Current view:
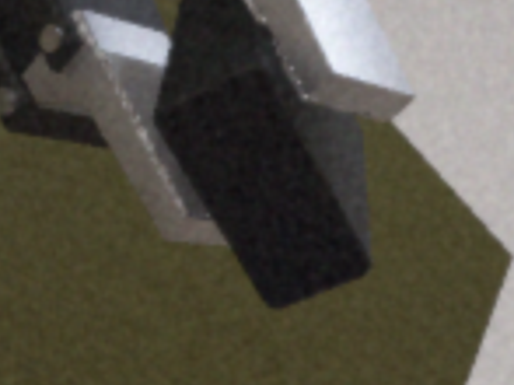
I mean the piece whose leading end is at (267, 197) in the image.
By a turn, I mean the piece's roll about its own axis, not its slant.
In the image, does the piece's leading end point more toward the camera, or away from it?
toward

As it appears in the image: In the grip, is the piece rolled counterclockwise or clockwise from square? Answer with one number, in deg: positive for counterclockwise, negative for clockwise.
-22

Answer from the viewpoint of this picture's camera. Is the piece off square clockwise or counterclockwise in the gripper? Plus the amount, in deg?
22 degrees clockwise

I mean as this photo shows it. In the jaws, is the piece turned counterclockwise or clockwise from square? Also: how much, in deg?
22 degrees clockwise
